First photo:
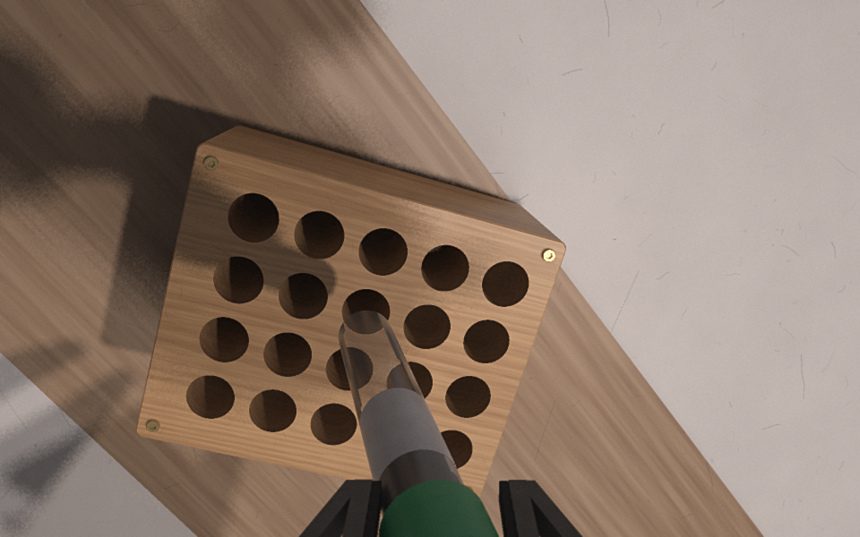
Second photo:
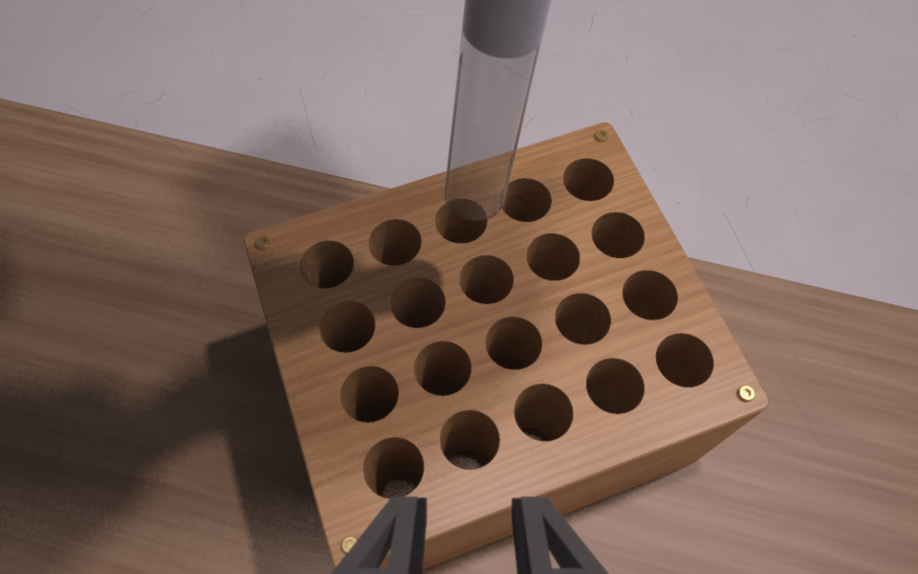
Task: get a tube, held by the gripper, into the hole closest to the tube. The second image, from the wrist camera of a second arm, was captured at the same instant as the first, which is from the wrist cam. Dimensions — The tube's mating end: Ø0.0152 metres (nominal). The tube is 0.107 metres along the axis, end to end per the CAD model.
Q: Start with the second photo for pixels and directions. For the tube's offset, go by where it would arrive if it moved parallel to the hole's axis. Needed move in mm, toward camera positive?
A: 4 mm
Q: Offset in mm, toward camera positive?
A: -4 mm
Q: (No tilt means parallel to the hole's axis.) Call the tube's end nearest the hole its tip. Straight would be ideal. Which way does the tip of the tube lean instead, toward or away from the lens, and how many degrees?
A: Toward the lens, 4°
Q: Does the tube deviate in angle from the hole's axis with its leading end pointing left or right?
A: left
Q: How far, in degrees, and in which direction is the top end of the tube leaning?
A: 5° to the right
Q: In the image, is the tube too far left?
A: Yes
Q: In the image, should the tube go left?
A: No
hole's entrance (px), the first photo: (366, 311)
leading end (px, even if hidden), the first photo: (365, 334)
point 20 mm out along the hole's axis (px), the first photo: (366, 332)
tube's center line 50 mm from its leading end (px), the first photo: (393, 414)
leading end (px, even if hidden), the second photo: (474, 197)
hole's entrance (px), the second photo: (486, 279)
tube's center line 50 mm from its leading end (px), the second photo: (500, 41)
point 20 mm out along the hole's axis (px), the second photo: (488, 246)
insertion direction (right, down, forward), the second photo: [0.01, 0.43, 0.90]
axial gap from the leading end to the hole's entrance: 37 mm
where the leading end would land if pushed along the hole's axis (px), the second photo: (472, 265)
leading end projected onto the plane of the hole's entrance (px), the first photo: (364, 294)
